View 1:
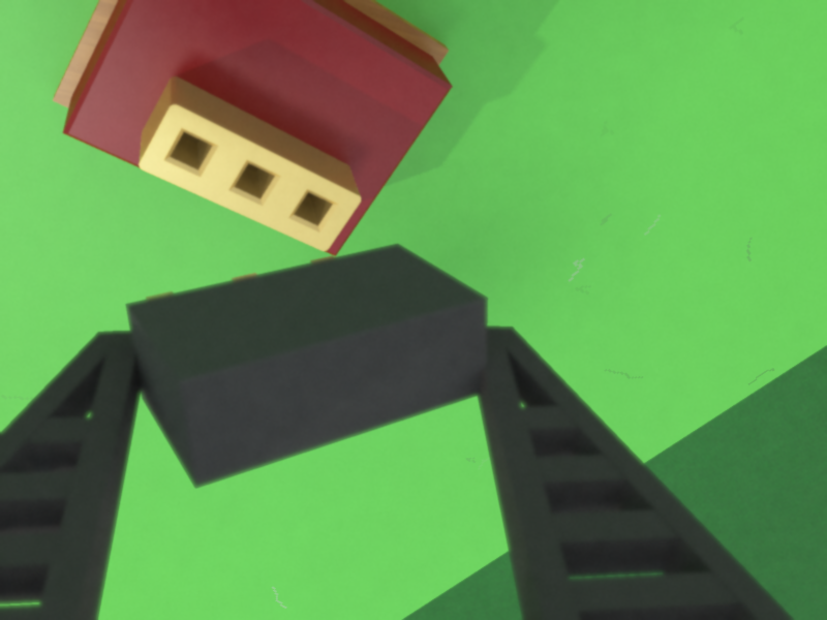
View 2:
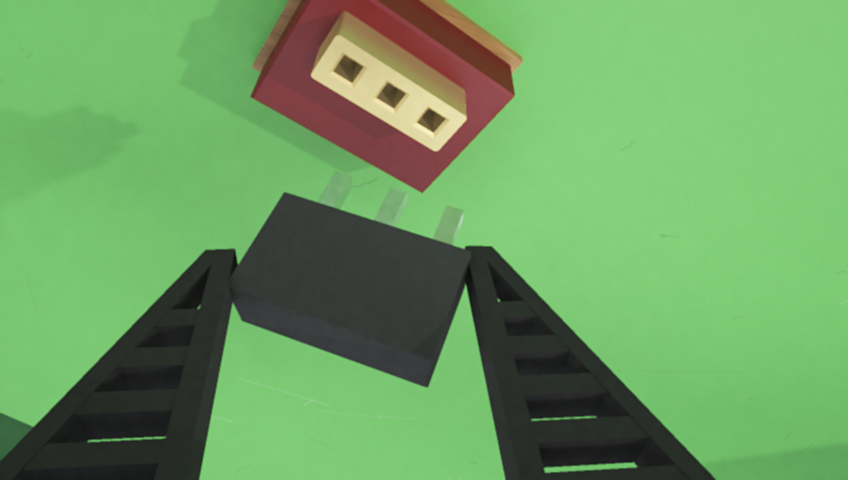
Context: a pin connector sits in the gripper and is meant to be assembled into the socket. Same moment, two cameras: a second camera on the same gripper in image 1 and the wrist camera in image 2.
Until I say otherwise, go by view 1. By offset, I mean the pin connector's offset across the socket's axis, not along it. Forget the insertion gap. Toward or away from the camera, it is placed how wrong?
Too much toward the camera
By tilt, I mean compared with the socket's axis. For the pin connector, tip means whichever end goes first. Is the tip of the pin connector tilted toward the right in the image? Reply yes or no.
no
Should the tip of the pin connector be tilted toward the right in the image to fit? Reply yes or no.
yes
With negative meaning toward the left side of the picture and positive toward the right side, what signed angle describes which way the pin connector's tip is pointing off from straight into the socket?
-18°
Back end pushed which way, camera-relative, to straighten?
Away from the camera.
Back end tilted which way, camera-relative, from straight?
Toward the camera.
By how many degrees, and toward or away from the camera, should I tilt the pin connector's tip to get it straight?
11 degrees, toward the camera.
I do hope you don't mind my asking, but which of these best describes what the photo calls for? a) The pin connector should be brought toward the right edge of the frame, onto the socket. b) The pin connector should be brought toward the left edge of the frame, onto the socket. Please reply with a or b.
a
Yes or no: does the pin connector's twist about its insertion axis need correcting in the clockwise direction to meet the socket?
Yes
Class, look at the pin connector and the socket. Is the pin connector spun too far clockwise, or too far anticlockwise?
anticlockwise
